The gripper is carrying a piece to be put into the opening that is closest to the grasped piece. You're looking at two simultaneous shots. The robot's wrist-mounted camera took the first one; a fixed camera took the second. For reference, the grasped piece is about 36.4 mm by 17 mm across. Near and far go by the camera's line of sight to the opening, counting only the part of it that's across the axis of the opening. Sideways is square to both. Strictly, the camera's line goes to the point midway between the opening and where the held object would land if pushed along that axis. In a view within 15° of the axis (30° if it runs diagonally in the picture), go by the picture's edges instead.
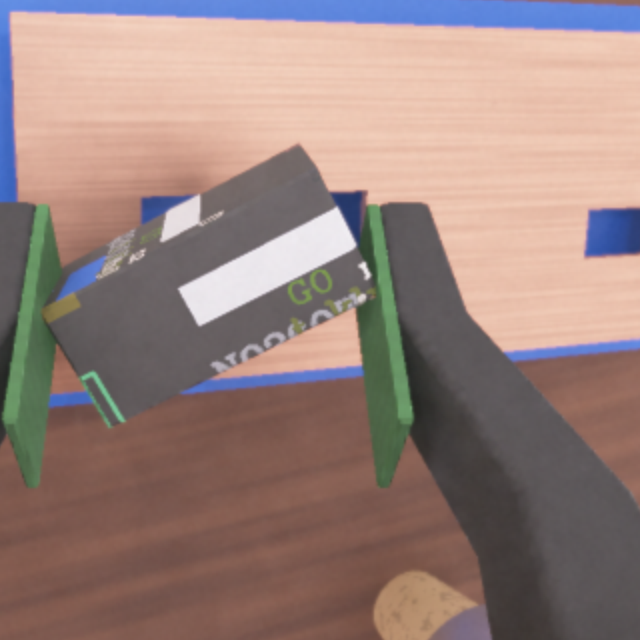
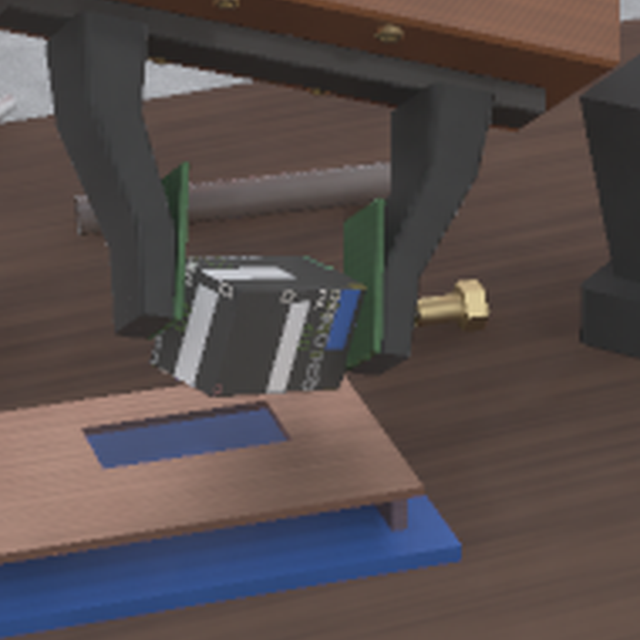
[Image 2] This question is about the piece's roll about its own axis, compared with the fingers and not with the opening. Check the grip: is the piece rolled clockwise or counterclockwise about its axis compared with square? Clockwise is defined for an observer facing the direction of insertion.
Counterclockwise

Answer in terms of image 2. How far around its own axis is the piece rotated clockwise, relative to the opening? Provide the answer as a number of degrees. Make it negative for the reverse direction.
-29

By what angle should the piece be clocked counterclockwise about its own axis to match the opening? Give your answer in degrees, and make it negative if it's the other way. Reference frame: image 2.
-29

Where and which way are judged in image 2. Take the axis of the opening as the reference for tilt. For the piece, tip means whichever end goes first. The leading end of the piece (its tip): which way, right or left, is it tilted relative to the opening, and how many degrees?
Left, 16°

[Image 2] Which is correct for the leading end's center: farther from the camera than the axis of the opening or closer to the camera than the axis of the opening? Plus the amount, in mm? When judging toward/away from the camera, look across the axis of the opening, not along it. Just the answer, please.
Farther, 1.9 mm

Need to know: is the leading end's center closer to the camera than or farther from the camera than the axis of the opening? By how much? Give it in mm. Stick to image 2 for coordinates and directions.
Farther, 1.9 mm

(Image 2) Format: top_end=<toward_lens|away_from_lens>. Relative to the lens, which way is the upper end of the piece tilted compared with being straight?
top_end=away_from_lens

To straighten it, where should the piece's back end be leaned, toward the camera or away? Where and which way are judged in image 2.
It should be leaned toward the camera.

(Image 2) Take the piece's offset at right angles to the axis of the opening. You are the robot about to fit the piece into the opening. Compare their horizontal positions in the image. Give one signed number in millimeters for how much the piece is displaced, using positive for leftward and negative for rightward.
-11.5 mm

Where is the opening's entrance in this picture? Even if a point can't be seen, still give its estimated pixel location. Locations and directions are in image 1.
(258, 250)

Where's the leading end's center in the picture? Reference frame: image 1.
(208, 258)

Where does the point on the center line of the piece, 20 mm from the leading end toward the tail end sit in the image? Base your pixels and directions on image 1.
(208, 300)

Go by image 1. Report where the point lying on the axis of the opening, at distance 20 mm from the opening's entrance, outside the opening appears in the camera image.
(312, 273)

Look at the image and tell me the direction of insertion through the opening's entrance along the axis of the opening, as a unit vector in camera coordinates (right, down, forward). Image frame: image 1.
[-0.31, -0.21, 0.93]

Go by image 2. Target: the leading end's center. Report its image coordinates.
(245, 377)

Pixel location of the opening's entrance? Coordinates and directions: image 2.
(186, 434)

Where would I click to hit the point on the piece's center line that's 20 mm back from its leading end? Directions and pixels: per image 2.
(273, 279)

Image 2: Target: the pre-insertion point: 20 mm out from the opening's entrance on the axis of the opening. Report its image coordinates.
(183, 339)

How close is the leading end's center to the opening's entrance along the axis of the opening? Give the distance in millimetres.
10.7 mm

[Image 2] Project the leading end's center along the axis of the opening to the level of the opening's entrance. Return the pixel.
(246, 427)

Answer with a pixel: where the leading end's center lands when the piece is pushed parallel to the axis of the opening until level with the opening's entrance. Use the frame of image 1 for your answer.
(186, 246)
